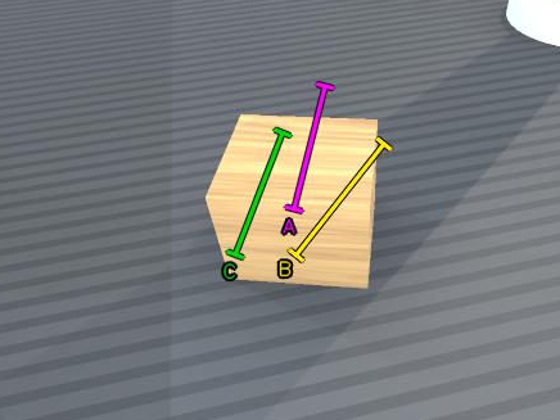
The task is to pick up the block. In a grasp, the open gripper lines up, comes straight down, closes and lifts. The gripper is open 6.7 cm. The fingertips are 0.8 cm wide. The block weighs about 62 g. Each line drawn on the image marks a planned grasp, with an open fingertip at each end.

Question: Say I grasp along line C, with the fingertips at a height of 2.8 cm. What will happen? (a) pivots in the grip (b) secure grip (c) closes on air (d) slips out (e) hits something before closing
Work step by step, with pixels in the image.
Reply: Open fingertips: [235, 254] and [282, 132]
Way in: clear.
The fingers overlap it by 1.5 cm from their tips.
Width at the pads: 4.6 cm
Once gripped, the pads press on it head-on.
Weight: about 62 g
Center of mass: [303, 200], 1.5 cm horizontally from the middle of where it's gripped
The pads can hold that.
Answer: b
